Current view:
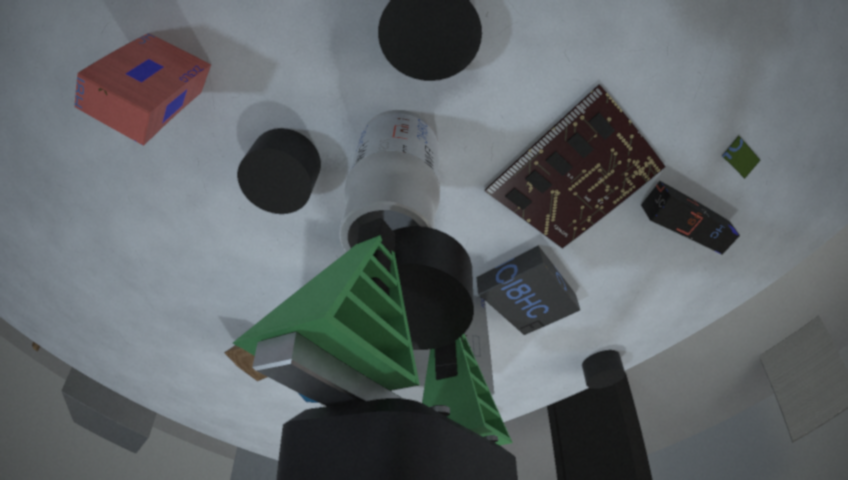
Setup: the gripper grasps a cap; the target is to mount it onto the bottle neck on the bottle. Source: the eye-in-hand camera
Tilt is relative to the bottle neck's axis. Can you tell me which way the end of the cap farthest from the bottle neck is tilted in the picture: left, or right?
Left
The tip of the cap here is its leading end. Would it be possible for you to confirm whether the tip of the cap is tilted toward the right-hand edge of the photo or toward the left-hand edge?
It is tilted toward the right-hand edge.
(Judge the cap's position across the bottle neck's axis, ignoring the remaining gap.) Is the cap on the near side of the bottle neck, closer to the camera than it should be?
No
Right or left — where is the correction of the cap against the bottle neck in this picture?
Left
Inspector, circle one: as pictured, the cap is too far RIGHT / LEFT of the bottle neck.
Right
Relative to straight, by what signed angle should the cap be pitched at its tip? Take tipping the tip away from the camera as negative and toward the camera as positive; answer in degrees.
+8°
